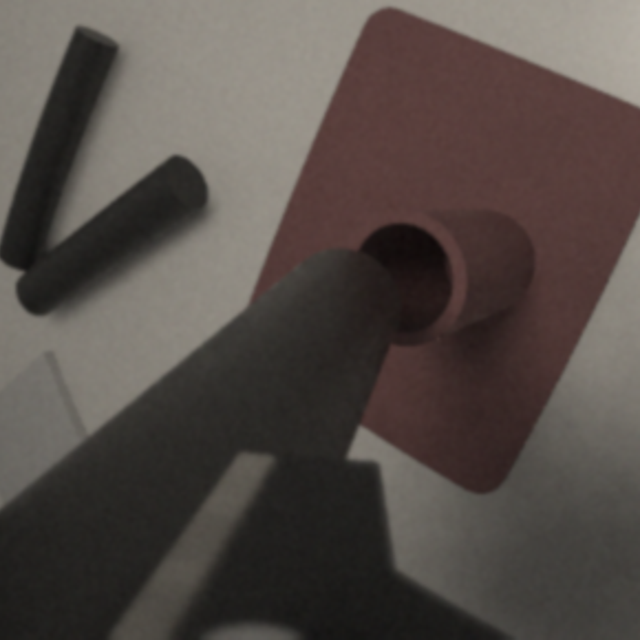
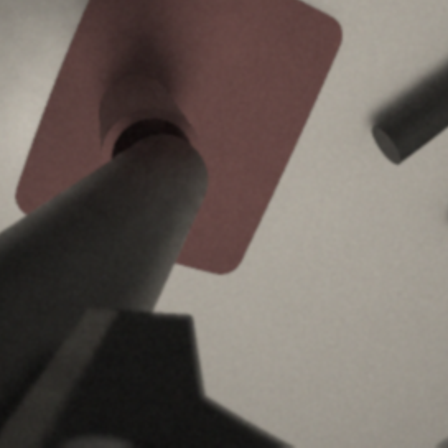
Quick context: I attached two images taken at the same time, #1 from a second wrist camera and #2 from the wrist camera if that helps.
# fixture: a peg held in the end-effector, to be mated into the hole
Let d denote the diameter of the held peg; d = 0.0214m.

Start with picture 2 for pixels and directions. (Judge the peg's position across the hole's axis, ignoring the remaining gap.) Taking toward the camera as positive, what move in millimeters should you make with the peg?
-3 mm
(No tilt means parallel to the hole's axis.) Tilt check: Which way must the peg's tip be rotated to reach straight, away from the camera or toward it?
The tip must be rotated 13° toward the camera.
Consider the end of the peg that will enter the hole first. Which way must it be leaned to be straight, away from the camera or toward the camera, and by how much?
Toward the camera, 13°
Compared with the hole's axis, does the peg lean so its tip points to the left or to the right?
Right
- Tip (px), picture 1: (342, 305)
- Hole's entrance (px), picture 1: (401, 278)
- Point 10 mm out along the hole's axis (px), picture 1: (379, 282)
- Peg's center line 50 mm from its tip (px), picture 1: (258, 422)
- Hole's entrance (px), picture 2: (152, 158)
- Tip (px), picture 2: (164, 178)
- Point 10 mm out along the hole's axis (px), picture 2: (156, 170)
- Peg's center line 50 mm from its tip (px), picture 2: (99, 254)
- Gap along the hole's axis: 24 mm
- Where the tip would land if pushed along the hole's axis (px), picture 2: (152, 148)
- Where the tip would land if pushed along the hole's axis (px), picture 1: (400, 292)
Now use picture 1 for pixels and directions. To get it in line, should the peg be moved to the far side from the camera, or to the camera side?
To the camera side, 1 mm.
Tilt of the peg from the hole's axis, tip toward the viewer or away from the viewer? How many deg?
Away, 17°
